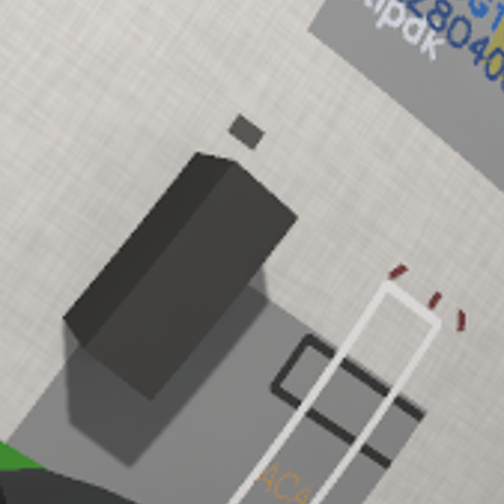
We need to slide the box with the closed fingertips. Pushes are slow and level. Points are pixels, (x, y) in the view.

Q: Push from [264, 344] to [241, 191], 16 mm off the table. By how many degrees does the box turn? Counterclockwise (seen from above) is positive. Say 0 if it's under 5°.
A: 33
